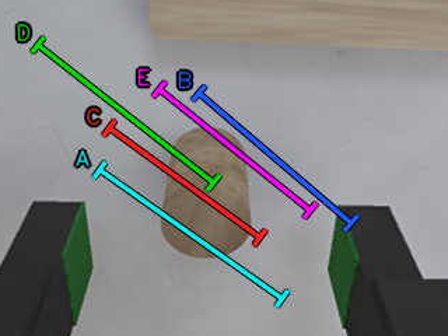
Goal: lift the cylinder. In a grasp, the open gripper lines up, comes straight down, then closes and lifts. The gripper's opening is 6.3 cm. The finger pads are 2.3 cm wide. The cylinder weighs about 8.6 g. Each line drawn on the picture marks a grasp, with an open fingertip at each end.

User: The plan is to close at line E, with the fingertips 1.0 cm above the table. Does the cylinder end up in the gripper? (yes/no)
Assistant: yes
